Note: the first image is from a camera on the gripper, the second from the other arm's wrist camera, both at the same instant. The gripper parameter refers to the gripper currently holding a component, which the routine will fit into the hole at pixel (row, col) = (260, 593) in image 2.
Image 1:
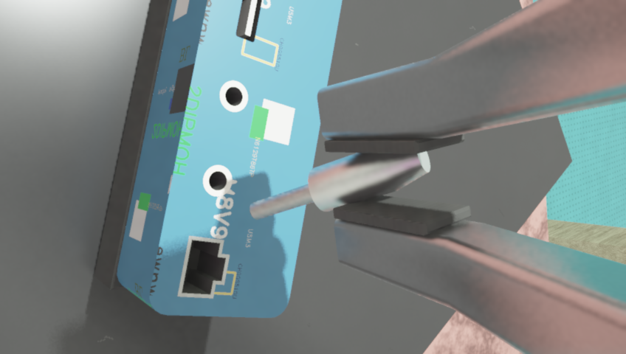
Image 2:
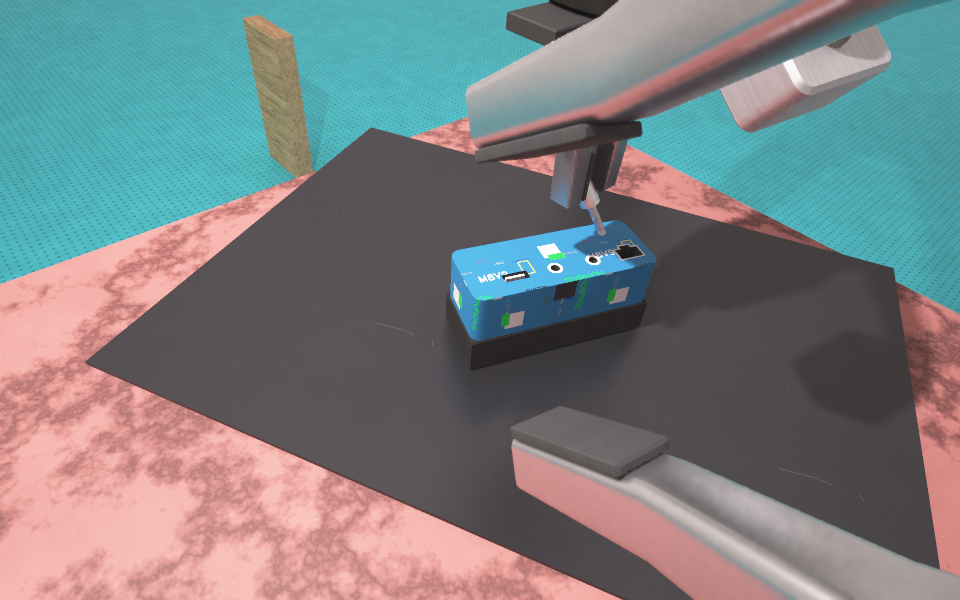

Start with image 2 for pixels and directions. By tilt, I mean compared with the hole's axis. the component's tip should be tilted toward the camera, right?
no
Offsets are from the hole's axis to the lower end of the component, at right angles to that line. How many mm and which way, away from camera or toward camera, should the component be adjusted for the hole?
7 mm toward the camera.
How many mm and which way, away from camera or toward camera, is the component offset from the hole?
7 mm away from the camera.
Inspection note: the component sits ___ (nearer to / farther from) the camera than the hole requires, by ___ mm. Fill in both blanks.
Farther from, 7 mm
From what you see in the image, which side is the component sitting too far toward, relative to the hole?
The right
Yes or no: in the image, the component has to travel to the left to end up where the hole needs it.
Yes
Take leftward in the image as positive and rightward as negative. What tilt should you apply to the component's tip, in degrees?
30°
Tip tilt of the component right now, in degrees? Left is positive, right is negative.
-30°
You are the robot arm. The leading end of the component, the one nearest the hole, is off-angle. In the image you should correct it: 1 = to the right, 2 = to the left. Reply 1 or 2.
2
